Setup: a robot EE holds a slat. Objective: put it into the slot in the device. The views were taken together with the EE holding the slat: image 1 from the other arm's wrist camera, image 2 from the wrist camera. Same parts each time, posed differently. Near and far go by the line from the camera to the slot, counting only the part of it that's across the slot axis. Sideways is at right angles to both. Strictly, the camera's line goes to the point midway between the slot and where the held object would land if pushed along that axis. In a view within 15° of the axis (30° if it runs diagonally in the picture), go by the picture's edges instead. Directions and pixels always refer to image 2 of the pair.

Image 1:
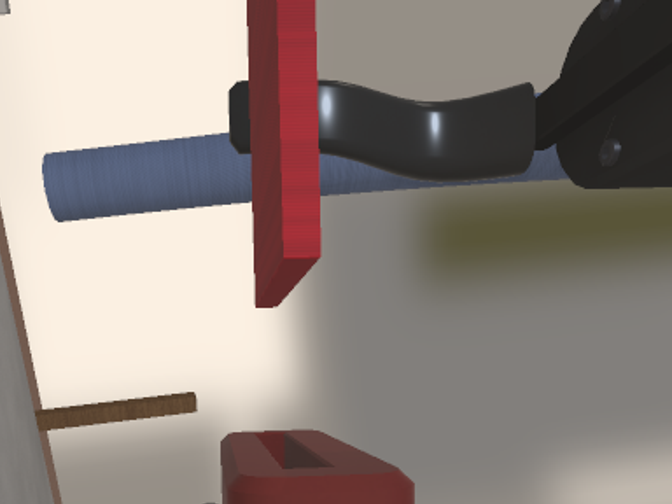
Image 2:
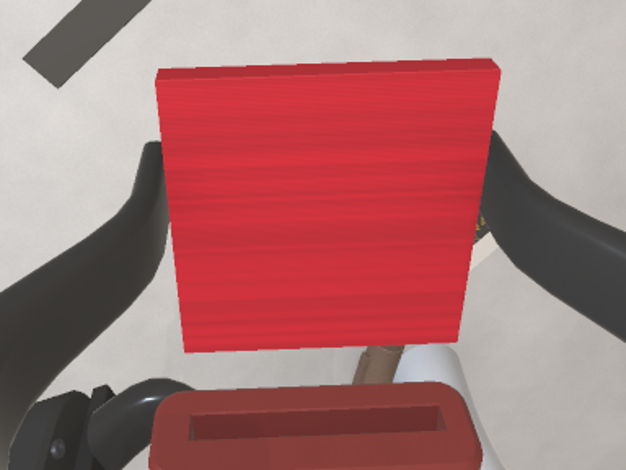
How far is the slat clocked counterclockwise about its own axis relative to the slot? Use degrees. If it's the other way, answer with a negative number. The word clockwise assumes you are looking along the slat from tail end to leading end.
0.0
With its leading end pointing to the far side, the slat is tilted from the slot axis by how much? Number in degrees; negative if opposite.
0.0
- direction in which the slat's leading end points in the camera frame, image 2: [0.02, 0.90, 0.44]

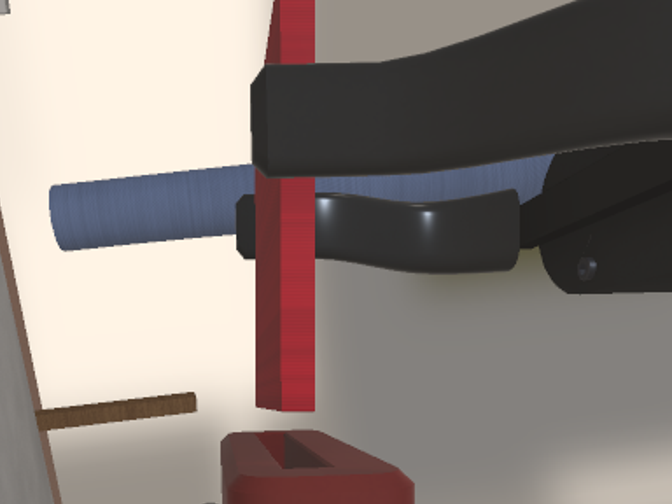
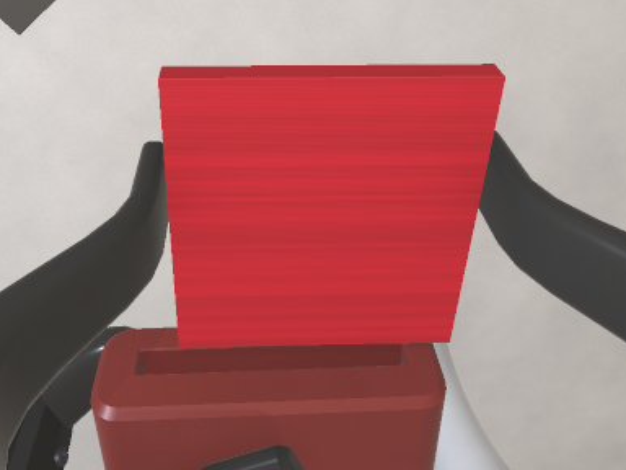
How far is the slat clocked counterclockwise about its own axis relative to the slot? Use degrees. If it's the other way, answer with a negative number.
0.0
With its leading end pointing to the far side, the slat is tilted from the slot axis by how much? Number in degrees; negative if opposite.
1.4
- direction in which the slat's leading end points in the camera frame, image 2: [-0.01, 0.89, 0.46]

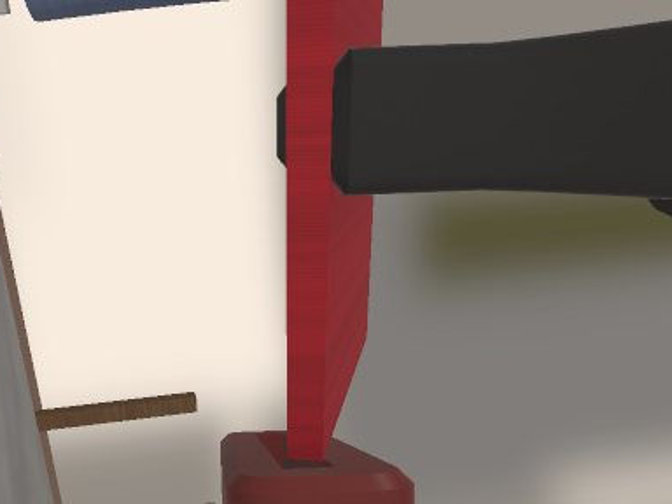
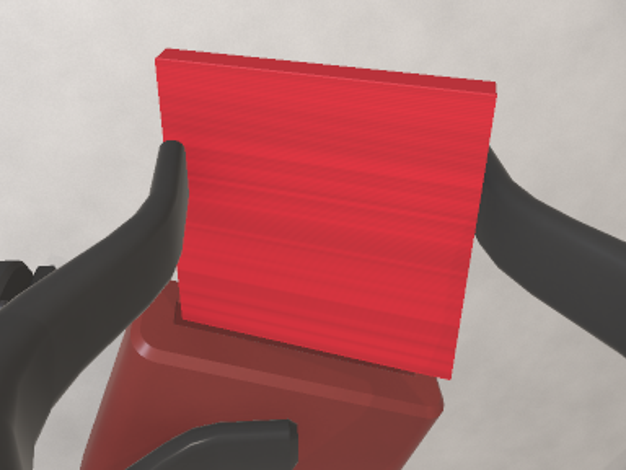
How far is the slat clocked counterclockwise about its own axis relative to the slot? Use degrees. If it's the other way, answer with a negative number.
-18.3
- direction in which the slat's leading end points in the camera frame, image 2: [0.02, 0.90, 0.44]

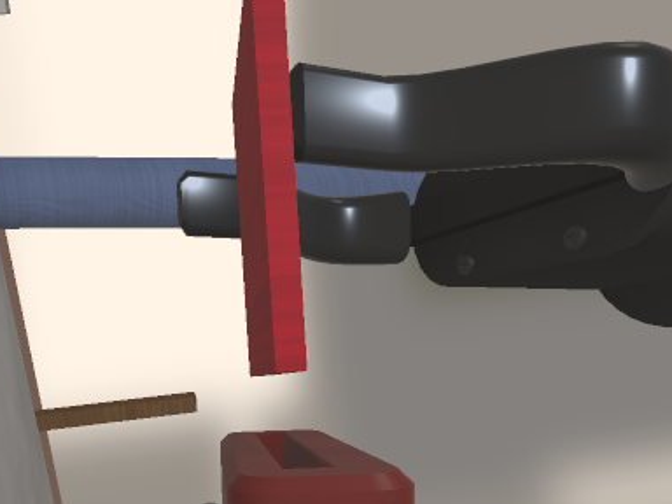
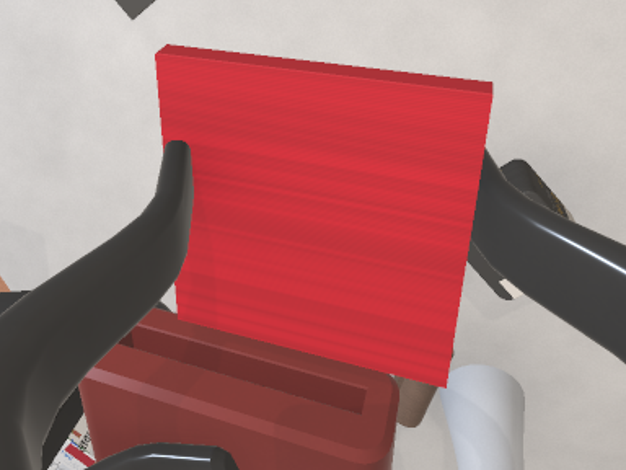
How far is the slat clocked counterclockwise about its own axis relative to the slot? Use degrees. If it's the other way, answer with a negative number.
0.8
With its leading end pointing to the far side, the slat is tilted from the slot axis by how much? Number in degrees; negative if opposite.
-2.0
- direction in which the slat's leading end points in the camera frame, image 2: [0.01, 0.91, 0.41]

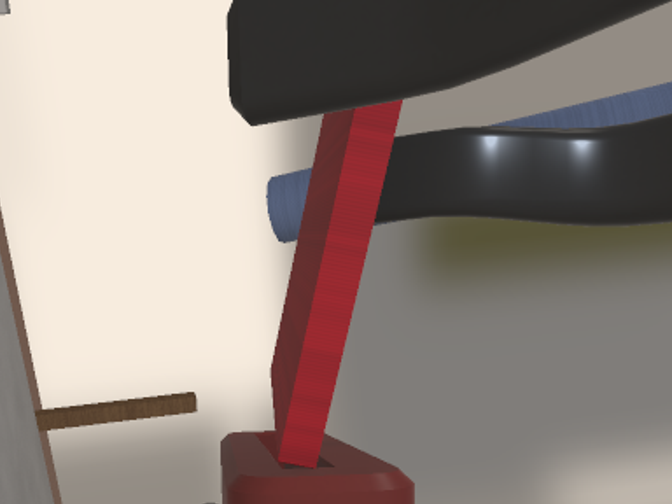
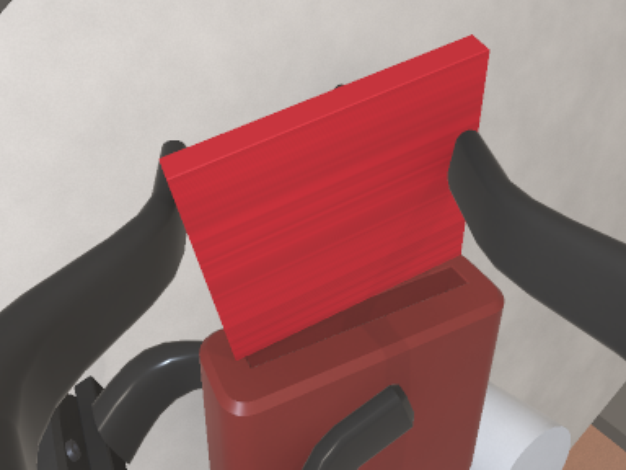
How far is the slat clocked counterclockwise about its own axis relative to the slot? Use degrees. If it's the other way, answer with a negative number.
-2.9
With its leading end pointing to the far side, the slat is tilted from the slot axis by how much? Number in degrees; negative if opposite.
17.2
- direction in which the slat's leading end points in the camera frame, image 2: [0.14, 0.73, 0.67]
